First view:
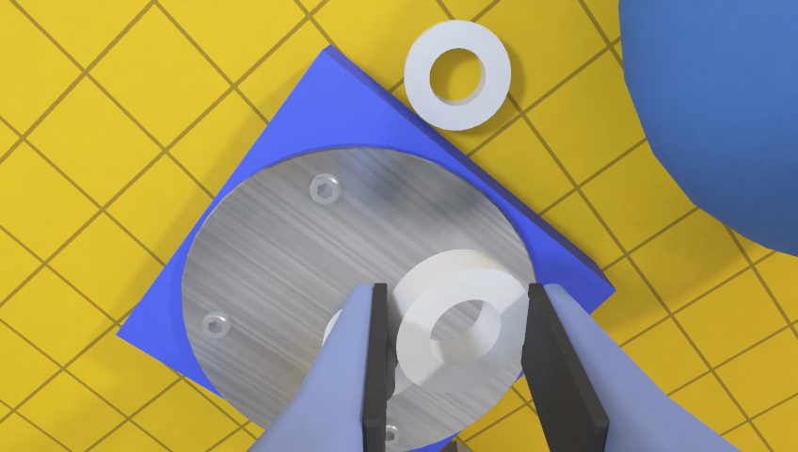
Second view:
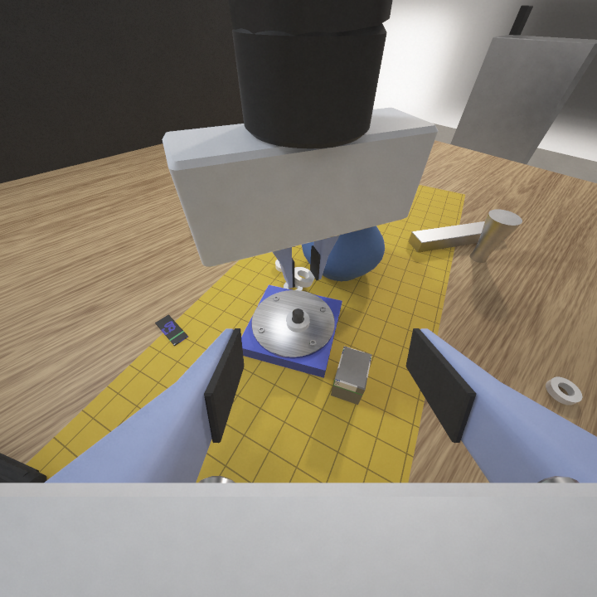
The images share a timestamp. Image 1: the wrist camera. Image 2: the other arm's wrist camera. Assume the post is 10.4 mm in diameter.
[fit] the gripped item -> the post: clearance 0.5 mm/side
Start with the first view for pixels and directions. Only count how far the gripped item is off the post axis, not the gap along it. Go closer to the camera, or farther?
Farther.
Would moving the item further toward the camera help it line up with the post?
No
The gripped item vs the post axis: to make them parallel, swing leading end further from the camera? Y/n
Yes
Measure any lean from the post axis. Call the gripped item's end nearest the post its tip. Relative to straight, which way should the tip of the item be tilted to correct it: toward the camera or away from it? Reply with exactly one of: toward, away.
away
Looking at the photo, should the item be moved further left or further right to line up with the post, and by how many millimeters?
Further left, 14.4 mm
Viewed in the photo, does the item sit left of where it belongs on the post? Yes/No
No
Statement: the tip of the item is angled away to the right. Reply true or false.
false
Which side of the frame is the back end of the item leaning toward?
Right
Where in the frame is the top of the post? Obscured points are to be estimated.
x=368, y=392
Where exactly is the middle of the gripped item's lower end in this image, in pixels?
x=449, y=310
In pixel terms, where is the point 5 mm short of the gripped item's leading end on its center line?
x=462, y=327
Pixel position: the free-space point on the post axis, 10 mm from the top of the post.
x=365, y=429
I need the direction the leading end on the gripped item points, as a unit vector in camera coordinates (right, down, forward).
[-0.30, -0.40, 0.87]
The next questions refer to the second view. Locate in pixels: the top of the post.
x=298, y=311
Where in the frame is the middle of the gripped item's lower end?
x=301, y=279
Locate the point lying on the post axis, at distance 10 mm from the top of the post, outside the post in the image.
x=298, y=304
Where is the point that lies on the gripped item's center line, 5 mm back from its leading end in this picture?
x=302, y=275
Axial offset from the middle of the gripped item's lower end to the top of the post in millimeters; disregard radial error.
11.5 mm
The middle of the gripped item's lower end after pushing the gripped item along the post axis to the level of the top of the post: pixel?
x=301, y=288
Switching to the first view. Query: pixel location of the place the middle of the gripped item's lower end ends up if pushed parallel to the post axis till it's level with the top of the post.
x=444, y=275
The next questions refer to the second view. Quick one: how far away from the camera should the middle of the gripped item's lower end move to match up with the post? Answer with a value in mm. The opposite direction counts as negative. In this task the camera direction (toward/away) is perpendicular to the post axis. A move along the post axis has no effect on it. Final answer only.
-29.1
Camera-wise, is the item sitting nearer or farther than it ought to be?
farther
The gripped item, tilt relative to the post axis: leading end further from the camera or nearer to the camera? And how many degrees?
6° nearer
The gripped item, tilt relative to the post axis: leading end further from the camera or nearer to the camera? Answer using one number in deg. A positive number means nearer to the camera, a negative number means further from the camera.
6
